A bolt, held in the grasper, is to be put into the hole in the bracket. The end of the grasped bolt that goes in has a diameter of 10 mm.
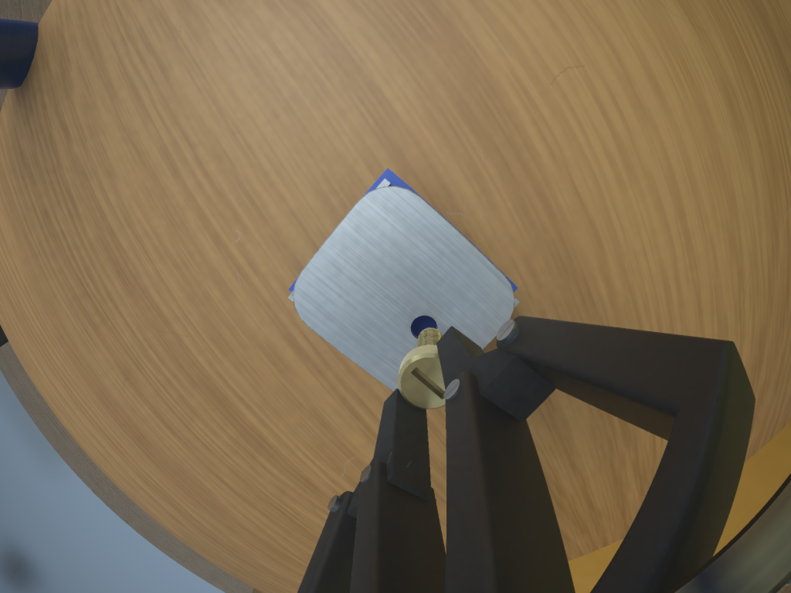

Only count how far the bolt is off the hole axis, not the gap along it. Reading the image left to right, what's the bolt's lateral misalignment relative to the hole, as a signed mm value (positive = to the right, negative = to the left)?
+1.6 mm
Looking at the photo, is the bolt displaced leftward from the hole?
No
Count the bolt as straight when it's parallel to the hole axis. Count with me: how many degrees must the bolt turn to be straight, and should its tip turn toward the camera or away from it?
5 degrees, toward the camera.
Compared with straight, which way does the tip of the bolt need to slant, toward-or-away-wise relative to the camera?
Toward the camera
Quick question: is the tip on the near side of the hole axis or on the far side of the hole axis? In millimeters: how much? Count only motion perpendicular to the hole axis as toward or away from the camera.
1.6 mm to the far side
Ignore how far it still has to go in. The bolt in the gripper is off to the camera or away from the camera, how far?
Away from the camera, 1.6 mm.
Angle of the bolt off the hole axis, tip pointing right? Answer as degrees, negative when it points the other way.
5
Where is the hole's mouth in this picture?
(424,328)
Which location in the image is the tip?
(430,338)
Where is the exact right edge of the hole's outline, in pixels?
(437,325)
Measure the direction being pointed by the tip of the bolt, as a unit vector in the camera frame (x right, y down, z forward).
[0.10, -0.22, 0.97]
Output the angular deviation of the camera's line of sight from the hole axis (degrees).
22
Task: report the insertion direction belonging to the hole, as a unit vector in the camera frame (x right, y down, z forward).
[0.00, -0.28, 0.96]
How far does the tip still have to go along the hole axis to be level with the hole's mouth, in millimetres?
8.8 mm
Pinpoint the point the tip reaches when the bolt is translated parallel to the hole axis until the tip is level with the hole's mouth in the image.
(428,330)
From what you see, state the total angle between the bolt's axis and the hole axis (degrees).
7
